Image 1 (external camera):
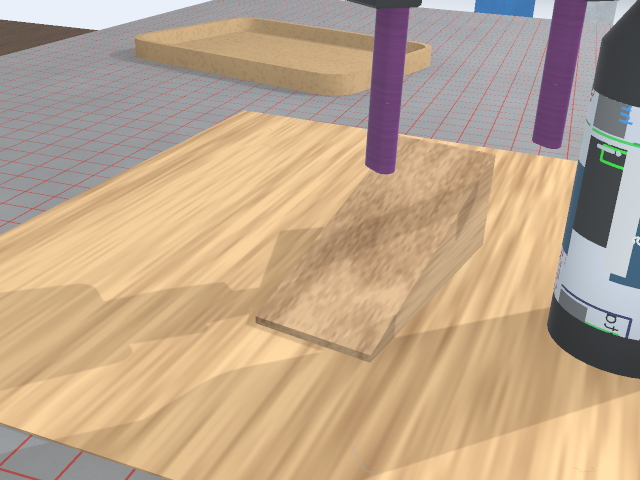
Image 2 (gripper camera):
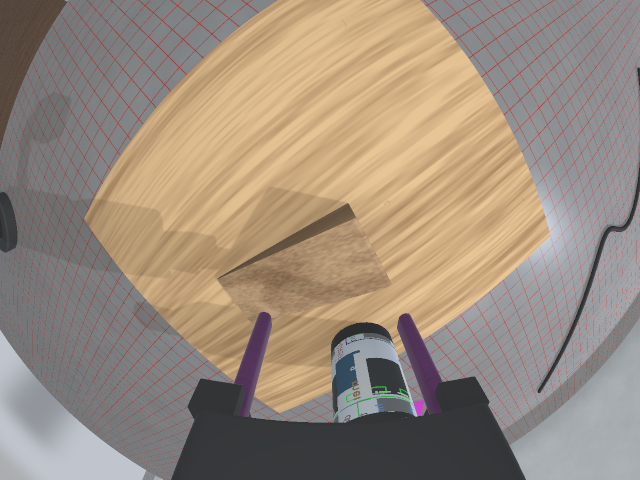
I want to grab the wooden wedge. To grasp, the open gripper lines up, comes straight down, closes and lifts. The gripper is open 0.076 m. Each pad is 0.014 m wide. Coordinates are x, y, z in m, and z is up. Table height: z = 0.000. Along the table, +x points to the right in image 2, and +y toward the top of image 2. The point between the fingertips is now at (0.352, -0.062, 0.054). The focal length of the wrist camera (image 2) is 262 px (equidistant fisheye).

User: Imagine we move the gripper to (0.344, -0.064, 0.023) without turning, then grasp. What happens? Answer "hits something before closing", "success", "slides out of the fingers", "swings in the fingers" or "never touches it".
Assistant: slides out of the fingers

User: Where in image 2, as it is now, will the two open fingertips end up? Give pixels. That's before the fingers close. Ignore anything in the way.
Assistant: (267, 296) and (374, 299)

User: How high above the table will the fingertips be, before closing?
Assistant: 0.023 m

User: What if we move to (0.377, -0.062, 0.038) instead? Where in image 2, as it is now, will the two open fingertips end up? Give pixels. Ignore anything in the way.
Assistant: (314, 306) and (425, 305)

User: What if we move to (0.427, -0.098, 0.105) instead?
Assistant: (403, 423) and (512, 399)
